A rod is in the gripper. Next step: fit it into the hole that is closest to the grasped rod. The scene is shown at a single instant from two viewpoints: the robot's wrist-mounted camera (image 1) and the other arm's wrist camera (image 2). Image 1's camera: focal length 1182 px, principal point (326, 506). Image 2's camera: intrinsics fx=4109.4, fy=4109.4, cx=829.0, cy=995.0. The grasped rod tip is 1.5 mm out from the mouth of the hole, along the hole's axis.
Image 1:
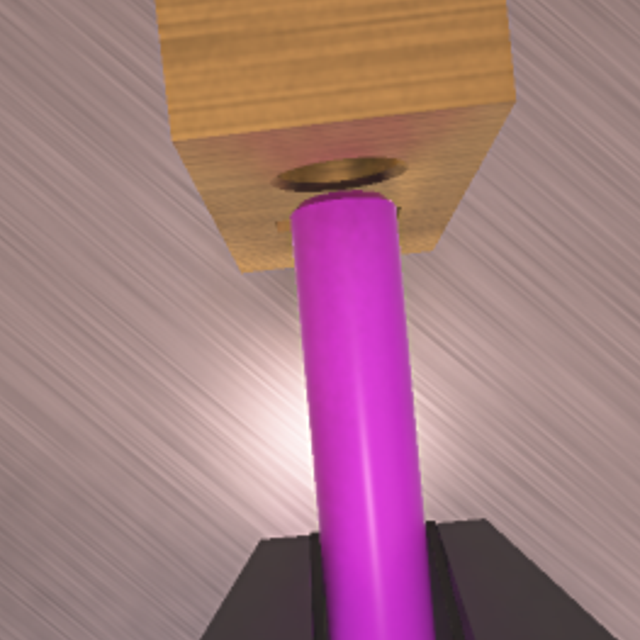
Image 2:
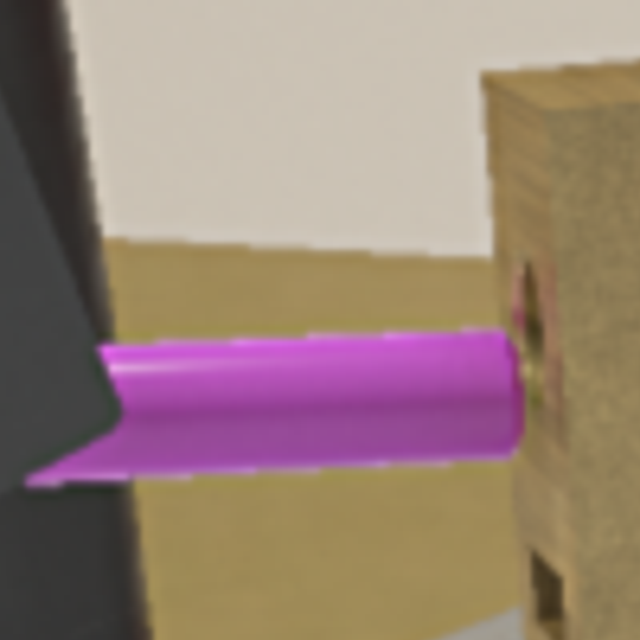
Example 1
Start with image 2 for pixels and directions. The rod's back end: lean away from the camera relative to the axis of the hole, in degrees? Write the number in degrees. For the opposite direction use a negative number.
1
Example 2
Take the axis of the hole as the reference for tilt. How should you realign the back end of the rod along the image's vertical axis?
Tilt it down
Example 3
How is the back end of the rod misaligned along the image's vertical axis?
Tilted up
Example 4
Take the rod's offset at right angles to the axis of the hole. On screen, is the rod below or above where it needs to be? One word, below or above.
below
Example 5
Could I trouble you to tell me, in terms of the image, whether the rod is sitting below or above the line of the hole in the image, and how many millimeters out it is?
Below, 5.2 mm
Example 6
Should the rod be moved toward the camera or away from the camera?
toward the camera
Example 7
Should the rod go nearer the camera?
Yes
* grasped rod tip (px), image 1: (342, 202)
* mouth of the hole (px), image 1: (340, 175)
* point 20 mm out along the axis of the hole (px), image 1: (363, 385)
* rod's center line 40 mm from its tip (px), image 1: (379, 602)
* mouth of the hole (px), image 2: (528, 328)
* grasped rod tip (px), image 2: (515, 394)
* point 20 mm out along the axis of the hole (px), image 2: (285, 352)
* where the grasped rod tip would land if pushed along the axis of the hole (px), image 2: (533, 392)
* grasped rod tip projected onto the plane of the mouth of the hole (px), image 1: (340, 187)
